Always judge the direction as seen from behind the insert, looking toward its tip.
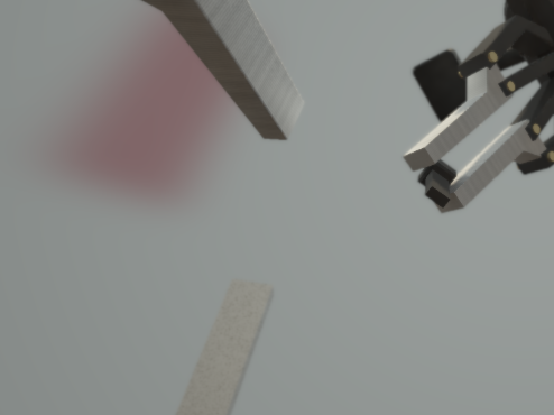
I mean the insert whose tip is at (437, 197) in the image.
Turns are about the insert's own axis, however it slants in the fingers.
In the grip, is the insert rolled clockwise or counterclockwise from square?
Clockwise
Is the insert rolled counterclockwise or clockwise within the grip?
Clockwise
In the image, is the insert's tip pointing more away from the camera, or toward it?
Toward
